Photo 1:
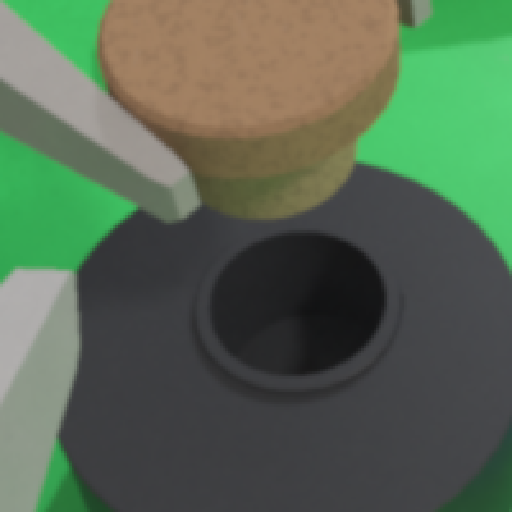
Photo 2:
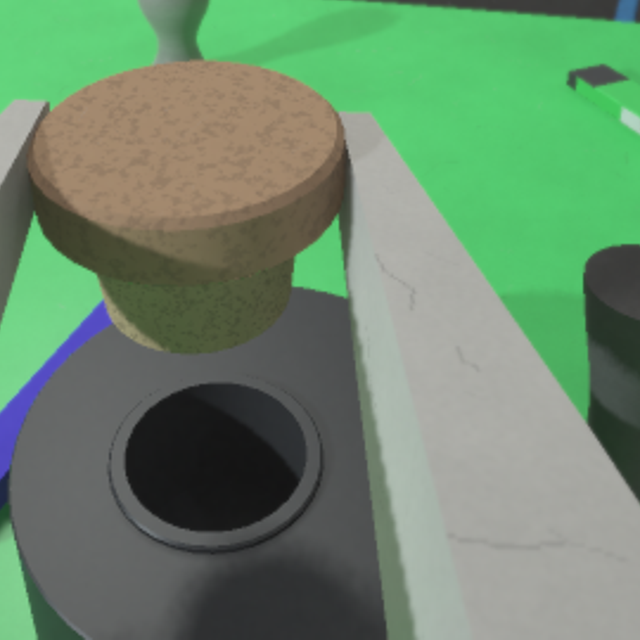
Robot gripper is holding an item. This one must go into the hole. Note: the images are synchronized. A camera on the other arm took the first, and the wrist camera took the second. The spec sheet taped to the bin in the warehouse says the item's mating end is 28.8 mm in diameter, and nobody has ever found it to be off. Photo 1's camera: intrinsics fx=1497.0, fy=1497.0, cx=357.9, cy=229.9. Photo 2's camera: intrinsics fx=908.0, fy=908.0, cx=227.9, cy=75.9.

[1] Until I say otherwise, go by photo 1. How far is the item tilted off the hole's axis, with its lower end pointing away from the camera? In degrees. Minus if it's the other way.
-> -1

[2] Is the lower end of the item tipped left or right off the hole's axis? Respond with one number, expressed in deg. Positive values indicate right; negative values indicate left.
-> 0

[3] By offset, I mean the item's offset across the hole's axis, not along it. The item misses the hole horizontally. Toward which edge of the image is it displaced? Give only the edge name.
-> left

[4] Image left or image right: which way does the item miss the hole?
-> Image left

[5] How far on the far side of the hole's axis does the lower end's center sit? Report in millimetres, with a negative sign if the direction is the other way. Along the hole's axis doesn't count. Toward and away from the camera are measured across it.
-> +2.2

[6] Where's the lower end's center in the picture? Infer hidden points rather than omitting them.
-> (268, 150)

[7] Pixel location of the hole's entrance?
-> (297, 301)

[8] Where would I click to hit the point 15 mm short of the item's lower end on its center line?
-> (255, 77)

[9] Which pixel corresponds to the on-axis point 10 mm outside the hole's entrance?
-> (292, 264)

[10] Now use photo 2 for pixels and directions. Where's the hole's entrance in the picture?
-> (215, 450)

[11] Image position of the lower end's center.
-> (198, 286)

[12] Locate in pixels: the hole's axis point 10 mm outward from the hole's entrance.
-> (212, 404)

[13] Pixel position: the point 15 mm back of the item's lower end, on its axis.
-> (191, 197)

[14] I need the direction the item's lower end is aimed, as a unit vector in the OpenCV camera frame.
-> [0.05, 0.89, 0.46]

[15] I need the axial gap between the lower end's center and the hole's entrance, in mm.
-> 35.2

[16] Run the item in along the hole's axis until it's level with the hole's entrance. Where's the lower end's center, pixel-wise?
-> (211, 462)

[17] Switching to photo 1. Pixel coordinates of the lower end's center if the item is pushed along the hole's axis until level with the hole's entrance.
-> (290, 291)

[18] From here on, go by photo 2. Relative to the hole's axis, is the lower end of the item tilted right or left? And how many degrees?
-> 0°
